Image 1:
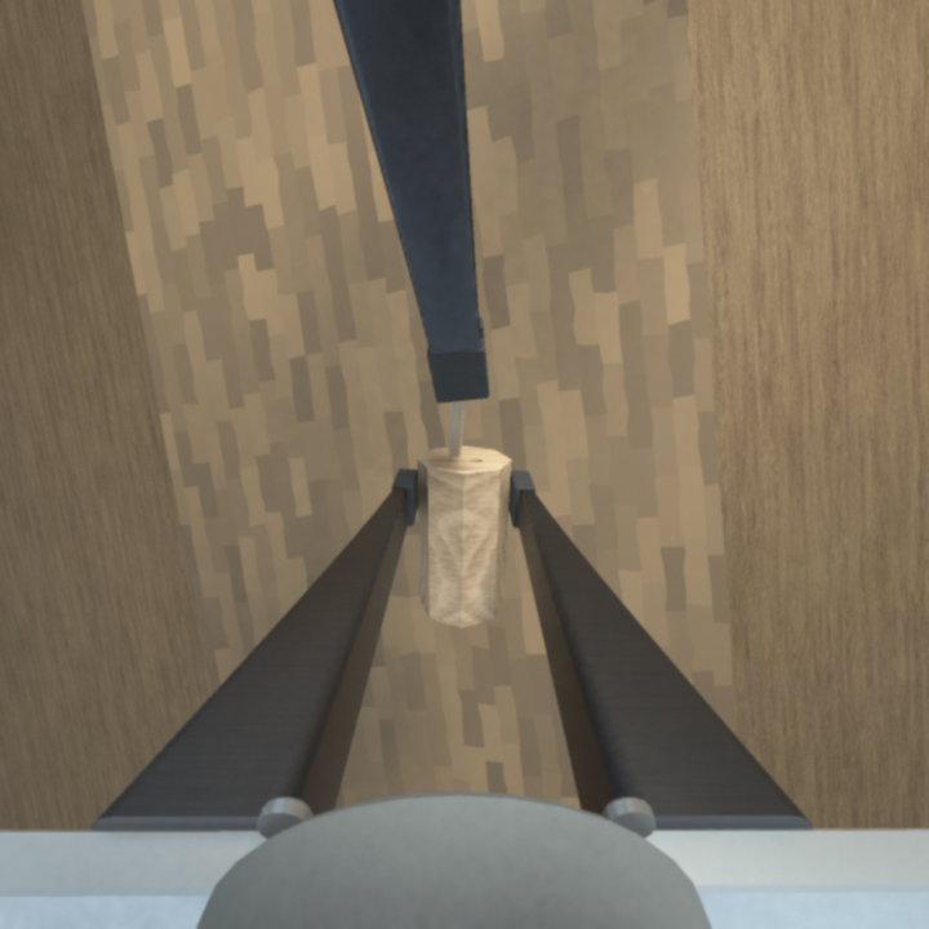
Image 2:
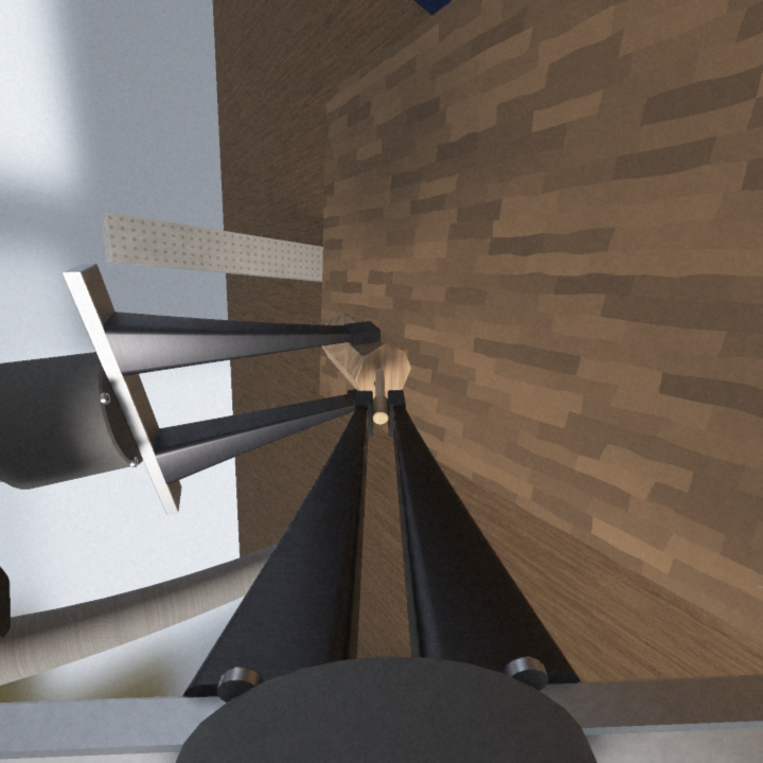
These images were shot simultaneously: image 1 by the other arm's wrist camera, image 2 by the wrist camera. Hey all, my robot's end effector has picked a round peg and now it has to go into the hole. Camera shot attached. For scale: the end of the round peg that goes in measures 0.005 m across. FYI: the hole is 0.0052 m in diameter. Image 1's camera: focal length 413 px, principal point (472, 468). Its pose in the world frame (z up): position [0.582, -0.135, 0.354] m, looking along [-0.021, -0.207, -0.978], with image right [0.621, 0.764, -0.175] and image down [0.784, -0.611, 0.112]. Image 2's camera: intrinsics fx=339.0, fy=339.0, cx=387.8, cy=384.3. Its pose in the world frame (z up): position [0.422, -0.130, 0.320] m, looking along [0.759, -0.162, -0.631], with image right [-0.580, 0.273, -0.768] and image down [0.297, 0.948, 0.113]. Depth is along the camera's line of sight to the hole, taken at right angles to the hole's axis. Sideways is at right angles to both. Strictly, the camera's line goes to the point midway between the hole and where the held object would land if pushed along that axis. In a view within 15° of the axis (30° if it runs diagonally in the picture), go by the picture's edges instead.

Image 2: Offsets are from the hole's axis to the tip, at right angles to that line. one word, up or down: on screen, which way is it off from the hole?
up
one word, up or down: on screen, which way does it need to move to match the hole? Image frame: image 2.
down
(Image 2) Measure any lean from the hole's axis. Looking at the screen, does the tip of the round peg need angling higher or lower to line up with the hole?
Lower
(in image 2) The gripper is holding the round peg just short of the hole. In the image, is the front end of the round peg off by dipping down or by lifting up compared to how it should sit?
up
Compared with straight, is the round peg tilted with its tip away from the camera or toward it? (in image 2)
It's tilted with its tip away from the camera.
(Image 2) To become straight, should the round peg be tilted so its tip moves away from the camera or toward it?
It should be tilted so its tip moves toward the camera.
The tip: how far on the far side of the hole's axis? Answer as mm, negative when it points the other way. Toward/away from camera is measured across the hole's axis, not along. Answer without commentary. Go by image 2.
-6.3
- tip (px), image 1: (454, 454)
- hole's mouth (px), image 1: (476, 460)
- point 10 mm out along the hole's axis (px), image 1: (477, 435)
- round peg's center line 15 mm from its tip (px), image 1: (456, 423)
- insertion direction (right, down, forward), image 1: [-0.02, 0.95, 0.30]
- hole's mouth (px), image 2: (377, 382)
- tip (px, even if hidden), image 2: (379, 371)
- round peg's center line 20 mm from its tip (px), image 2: (380, 390)
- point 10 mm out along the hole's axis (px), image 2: (385, 390)
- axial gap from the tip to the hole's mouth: 2.3 mm
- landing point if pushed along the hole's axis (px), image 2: (378, 369)
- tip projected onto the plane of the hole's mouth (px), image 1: (454, 460)
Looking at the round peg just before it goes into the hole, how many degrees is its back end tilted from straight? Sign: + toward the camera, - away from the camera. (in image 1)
+26°
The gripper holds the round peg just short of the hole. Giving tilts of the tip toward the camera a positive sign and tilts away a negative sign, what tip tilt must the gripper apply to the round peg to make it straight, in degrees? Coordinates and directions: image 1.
+26°
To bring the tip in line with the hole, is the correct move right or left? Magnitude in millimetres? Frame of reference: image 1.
8.4 mm right
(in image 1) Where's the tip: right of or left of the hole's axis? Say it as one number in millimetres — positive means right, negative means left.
-8.4
